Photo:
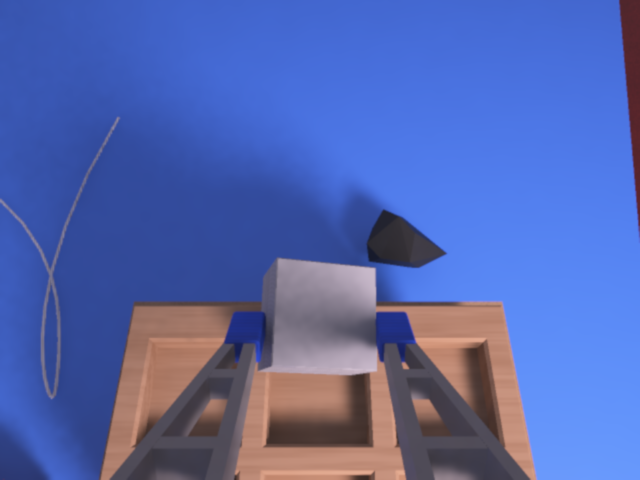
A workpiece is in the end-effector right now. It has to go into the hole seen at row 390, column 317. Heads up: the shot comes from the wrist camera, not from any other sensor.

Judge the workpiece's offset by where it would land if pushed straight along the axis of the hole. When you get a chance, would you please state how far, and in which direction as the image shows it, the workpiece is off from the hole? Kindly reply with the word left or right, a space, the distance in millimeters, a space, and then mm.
left 4.1 mm
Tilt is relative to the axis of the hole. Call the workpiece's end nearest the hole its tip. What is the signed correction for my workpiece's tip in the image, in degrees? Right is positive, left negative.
16°
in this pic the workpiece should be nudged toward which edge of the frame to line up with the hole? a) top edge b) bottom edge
b
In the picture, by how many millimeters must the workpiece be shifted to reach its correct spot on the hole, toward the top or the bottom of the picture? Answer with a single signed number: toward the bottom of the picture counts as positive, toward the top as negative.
+19.5 mm
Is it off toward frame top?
Yes
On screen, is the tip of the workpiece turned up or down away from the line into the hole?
up
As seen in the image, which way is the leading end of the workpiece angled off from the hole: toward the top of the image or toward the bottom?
top
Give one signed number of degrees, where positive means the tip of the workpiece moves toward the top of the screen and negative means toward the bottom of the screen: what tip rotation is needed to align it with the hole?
-9
